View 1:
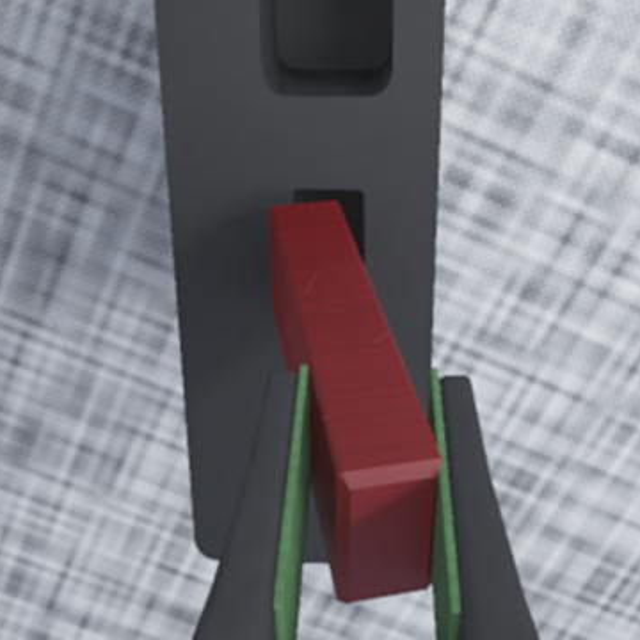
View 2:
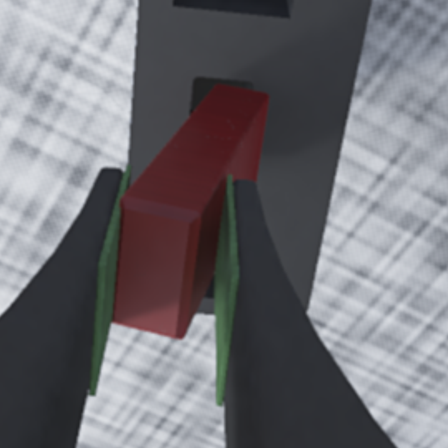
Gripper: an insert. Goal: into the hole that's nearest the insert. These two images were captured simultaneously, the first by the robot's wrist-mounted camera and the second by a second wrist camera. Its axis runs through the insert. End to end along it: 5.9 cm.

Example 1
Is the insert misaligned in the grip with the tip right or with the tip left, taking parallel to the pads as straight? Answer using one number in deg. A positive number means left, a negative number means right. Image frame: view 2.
-13
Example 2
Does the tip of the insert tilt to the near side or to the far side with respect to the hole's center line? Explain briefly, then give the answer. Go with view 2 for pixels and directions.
Tip at (237, 132)
50 mm back along its center line: (168, 244)
If it were straight, that would be at (241, 302)
The difference has a component of 49.1 px to the near side
At about 5.48 px/mm, that's 49.1 / 5.48 = 9.0 mm
Its rear end leans asin(9.0 / 50) = 10° that way, so its tip points to the far side
So: far side
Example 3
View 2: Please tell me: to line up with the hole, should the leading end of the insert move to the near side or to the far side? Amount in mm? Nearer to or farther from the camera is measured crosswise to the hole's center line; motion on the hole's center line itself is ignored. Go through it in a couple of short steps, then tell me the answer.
View 2: tip at (237, 132), hole at (218, 124)
View 1: tip at (303, 252), hole at (328, 247)
Let g be the gap along the axis, d the offset away from view 2's camera, and s the offset to the right in view 2
s ≈ 3.8 mm
In view 2 it looks 1.6 mm out along the axis: 0.48 g + 0.87 d - 0.02 s = 1.6
In view 1 it looks 1.3 mm out along the axis: 0.38 g - 0.9 d + 0.22 s = 1.3
Solving: g = 2.5 mm, d = 0.5 mm
So: 0.5 mm to the near side
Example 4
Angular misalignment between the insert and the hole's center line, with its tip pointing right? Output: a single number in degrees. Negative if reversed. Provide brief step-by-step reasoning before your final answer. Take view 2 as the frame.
Tip at (237, 132)
50 mm back along its center line: (168, 244)
If it were straight, that would be at (241, 302)
The difference has a component of 72.4 px left
At about 6.94 px/mm, that's 72.4 / 6.94 = 10.4 mm
Its rear end leans asin(10.4 / 50) = 12° that way, so its tip points right
So: 12
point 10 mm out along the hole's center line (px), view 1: (324, 272)
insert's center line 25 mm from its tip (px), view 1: (331, 345)
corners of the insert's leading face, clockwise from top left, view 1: (274, 207), (331, 202), (331, 294), (277, 299)
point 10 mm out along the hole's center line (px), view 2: (217, 149)
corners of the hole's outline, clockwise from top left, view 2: (194, 77), (252, 82), (240, 168), (185, 163)
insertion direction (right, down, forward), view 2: [0.00, -0.45, 0.89]
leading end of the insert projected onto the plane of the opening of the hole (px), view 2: (236, 126)
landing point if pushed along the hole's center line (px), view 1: (305, 246)
